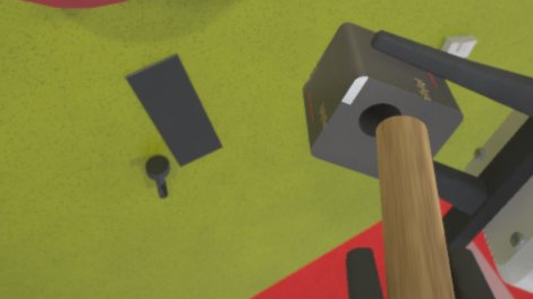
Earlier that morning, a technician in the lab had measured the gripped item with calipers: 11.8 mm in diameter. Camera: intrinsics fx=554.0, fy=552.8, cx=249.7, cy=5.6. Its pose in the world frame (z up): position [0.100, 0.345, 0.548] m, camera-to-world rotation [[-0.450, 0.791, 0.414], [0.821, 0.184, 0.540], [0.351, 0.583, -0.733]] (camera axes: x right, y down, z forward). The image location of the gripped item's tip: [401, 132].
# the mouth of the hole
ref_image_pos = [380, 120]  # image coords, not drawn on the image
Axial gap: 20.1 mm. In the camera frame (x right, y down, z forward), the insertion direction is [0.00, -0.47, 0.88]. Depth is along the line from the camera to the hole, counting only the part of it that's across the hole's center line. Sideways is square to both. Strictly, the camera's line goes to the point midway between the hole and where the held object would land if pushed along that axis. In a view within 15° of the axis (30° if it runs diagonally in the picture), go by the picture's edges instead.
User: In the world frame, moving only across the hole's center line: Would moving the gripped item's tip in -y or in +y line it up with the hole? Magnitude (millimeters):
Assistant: 6.0 mm +y
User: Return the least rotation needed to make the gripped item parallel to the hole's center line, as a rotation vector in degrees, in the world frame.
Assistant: [-2, -10, -4]
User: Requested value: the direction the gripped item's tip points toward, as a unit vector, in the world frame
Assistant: [-0.20, 0.42, -0.88]
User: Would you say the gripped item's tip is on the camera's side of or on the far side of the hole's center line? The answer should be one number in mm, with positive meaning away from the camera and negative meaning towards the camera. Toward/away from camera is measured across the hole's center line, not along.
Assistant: -12.6
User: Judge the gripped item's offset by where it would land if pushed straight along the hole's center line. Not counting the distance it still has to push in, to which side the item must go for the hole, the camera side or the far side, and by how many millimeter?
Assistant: To the far side, 12.6 mm.
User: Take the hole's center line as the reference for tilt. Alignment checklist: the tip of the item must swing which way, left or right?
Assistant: left
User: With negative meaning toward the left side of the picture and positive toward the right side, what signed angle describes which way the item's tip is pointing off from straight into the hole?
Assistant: +10°
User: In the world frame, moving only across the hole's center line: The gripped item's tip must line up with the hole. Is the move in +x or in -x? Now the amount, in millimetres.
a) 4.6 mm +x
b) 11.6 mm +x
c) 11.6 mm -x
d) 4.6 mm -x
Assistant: b
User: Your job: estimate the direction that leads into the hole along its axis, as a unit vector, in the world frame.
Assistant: [-0.01, 0.39, -0.92]
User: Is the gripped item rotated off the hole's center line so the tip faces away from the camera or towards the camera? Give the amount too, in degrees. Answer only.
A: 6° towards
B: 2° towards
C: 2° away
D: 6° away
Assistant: A
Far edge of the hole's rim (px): [385, 136]
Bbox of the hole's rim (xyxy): [358, 103, 402, 137]
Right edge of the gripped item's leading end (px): [427, 129]
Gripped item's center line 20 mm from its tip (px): [410, 207]
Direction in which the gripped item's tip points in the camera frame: [0.13, -0.60, 0.79]
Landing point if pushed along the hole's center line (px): [383, 82]
